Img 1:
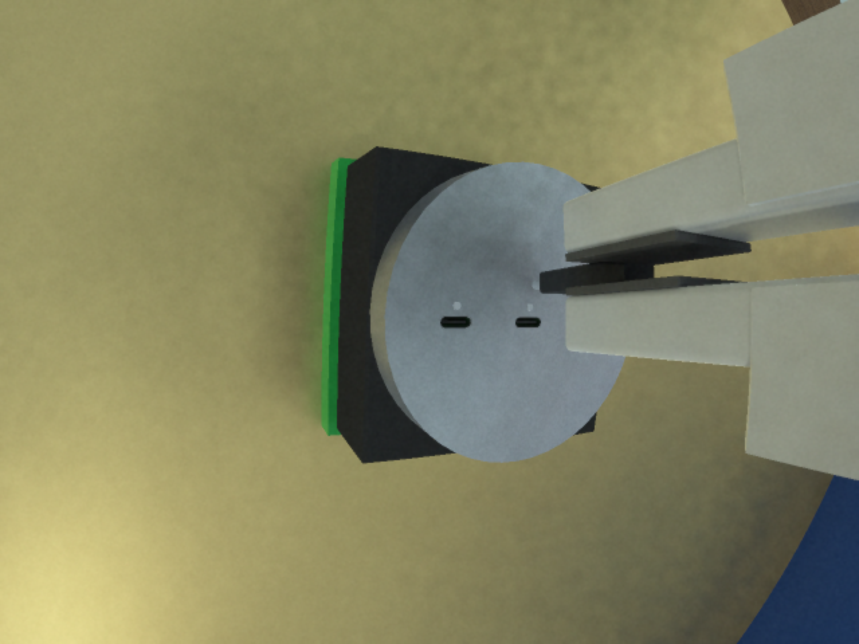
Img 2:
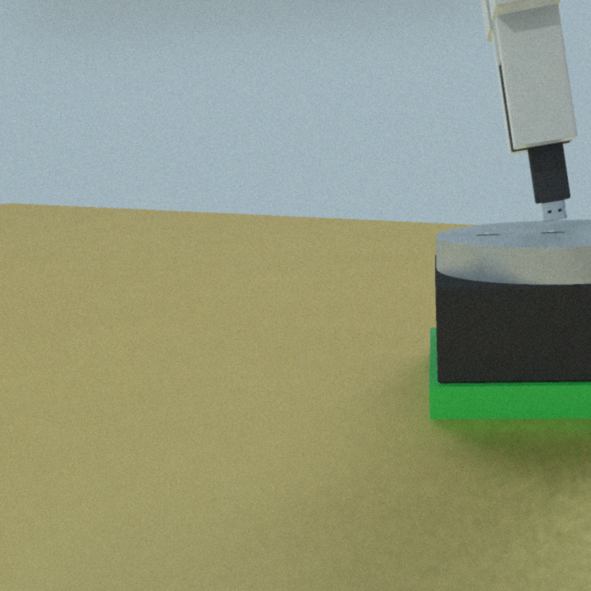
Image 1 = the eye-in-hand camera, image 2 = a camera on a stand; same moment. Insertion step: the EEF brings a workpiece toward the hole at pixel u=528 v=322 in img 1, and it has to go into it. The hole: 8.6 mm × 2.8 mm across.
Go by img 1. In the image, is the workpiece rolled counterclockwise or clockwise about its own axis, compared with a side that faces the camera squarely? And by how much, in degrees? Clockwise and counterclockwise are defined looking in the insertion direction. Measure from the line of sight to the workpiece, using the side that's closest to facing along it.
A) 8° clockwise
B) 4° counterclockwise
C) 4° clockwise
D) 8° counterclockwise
A
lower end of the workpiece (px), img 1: [544, 285]
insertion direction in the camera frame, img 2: [0.05, 0.98, 0.17]

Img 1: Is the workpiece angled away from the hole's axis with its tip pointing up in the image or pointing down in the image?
down

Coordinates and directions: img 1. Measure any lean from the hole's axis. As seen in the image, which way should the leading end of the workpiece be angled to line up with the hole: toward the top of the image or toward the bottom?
top

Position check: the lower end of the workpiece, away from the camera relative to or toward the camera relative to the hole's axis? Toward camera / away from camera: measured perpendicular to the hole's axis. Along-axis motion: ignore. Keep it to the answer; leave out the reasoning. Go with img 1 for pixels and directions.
away

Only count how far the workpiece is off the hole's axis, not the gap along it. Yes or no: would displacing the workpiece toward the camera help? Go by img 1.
Yes
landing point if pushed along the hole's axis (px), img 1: [537, 284]
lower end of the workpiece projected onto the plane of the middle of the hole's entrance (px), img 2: [555, 229]
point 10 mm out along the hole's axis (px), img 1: [550, 327]
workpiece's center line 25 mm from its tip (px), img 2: [545, 151]
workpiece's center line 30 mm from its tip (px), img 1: [616, 276]
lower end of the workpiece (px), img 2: [555, 220]

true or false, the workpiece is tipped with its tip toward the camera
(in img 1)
false

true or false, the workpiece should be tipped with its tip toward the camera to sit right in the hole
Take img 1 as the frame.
true
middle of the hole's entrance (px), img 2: [553, 232]
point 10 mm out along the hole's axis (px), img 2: [553, 204]
